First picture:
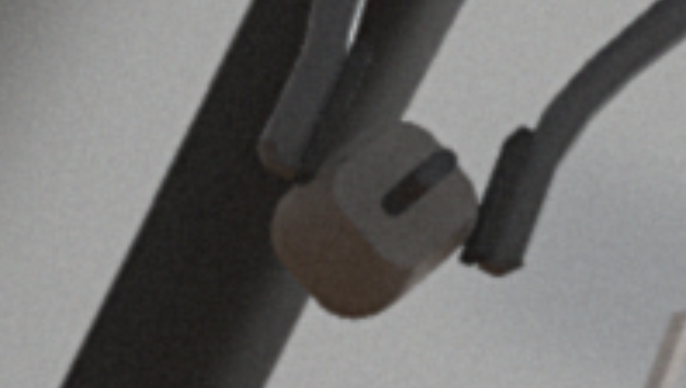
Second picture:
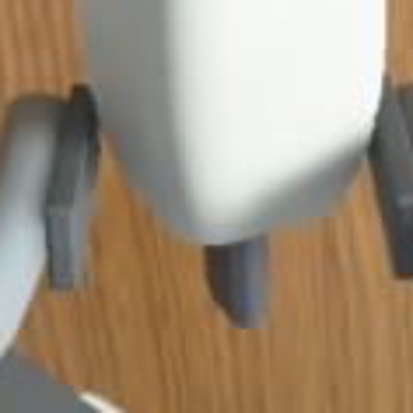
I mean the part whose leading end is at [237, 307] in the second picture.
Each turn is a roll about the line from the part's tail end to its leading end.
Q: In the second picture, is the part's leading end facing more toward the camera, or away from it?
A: away
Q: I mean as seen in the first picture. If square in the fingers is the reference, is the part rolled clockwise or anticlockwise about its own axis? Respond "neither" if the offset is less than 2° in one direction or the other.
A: clockwise
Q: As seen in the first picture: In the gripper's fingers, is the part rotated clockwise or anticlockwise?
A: clockwise
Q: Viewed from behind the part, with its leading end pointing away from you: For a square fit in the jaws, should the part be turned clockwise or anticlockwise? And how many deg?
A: clockwise, 26°
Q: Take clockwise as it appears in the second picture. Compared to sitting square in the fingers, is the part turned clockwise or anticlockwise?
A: anticlockwise
